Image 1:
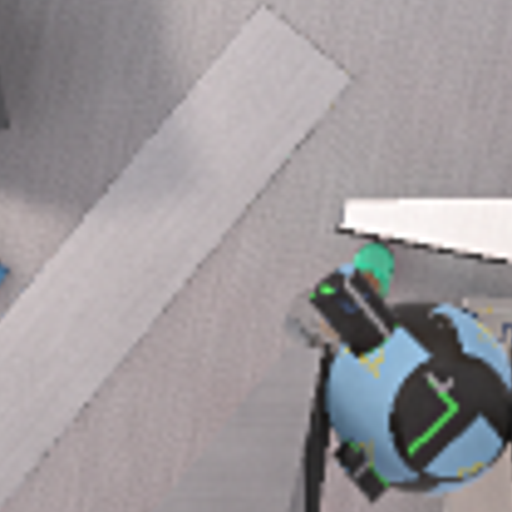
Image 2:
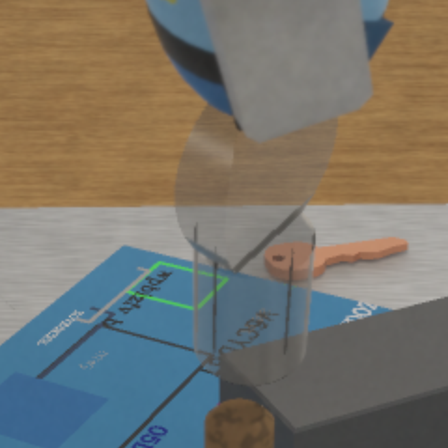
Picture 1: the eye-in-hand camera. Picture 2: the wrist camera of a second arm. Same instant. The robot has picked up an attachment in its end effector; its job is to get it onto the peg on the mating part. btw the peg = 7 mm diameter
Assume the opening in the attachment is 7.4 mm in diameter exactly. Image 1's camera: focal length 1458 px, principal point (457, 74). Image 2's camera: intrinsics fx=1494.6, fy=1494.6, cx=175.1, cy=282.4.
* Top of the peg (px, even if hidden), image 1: (344, 331)
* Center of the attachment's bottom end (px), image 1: (323, 325)
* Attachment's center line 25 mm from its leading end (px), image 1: (371, 359)
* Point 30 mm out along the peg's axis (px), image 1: (331, 361)
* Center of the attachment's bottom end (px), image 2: (249, 344)
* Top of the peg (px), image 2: (239, 412)
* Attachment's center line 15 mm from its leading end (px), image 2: (254, 236)
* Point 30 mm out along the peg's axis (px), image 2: (243, 134)
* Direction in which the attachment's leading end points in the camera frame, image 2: [0.01, 0.69, 0.72]
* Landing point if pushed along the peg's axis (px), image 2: (248, 396)
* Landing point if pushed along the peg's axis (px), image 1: (326, 320)

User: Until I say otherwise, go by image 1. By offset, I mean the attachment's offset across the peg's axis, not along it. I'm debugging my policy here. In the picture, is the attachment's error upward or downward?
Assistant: Upward

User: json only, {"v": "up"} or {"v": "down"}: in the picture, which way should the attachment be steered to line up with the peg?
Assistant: {"v": "down"}

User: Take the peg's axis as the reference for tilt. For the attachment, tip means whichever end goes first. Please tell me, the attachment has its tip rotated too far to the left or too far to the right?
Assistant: Too far to the left.

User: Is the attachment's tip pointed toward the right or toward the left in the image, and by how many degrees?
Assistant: Toward the left, 17°

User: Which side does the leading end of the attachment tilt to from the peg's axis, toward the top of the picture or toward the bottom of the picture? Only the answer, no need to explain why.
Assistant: Up

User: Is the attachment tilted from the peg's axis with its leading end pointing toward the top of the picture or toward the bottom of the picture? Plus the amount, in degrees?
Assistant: 3° up
